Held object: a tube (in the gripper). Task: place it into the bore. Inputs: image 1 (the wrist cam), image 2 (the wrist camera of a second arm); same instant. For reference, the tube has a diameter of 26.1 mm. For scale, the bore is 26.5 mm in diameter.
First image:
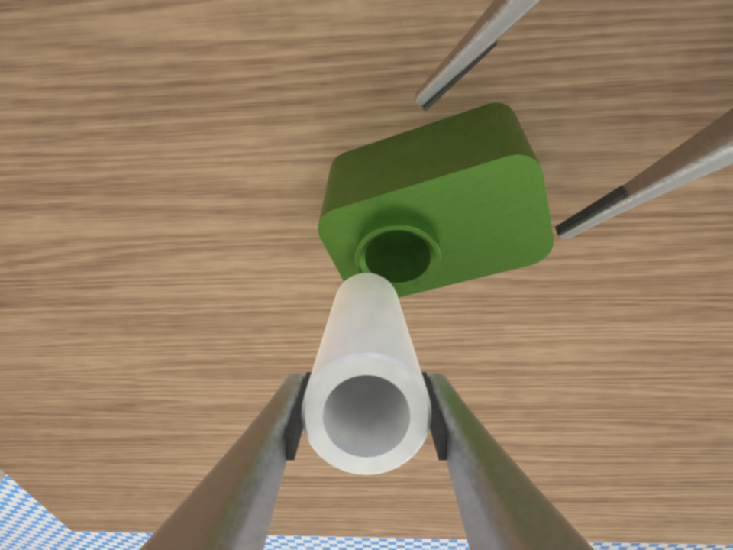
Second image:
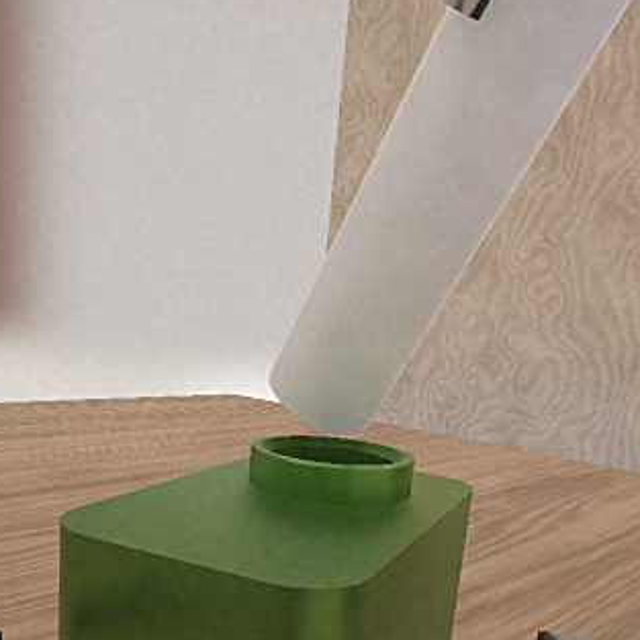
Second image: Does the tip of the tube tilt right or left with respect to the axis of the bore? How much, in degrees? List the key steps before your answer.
Tip at (320, 397)
50 mm back along its center line: (430, 196)
If it were straight, that would be at (341, 168)
The difference has a component of 87.1 px right
At about 4.89 px/mm, that's 87.1 / 4.89 = 17.8 mm
Its rear end leans asin(17.8 / 50) = 21° that way, so its tip points left
So: Left, 21°
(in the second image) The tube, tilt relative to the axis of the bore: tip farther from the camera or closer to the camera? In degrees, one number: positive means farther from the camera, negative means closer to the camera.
24
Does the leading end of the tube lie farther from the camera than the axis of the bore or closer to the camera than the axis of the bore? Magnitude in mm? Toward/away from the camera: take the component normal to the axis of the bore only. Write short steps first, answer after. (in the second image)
The second image: tip at (320, 397), bore at (332, 449)
The first image: tip at (366, 304), bore at (397, 261)
Let g be the gap along the axis, d the offset away from the second image's camera, and s the offset to the right in the second image
s ≈ -3.8 mm
In the second image it looks 11.8 mm out along the axis: 0.98 g + 0.18 d = 11.8
In the first image it looks -12.9 mm across the axis (right is positive): -0.77 d - 0.64 s = -12.9
Solving: g = 8.4 mm, d = 19.9 mm
So: Farther, 19.9 mm
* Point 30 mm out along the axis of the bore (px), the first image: (398, 315)
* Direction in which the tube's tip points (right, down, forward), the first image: [0.00, -0.16, 0.99]
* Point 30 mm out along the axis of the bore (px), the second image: (347, 302)
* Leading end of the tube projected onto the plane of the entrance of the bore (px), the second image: (317, 432)
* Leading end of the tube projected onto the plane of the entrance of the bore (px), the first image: (367, 290)
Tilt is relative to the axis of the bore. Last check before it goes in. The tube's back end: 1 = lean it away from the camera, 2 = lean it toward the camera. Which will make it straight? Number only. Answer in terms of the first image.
1
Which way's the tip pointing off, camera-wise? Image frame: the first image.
Away from the camera.
